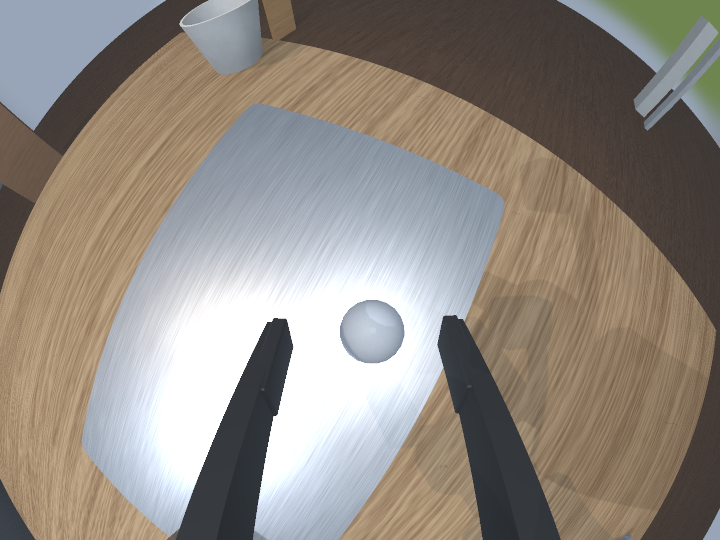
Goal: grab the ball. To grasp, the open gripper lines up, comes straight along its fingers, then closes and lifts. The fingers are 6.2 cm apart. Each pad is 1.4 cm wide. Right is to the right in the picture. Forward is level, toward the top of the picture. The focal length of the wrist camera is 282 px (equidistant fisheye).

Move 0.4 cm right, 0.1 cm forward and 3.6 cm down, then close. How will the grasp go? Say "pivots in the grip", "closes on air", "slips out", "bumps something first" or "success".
success

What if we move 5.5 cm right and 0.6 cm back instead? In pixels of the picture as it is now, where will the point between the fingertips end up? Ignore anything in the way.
[491, 342]

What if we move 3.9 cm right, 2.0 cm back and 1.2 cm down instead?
[450, 374]

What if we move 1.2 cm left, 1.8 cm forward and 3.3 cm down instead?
[342, 300]

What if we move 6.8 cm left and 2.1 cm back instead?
[213, 373]

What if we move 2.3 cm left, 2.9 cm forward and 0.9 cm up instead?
[308, 257]

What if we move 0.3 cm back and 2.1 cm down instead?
[365, 341]
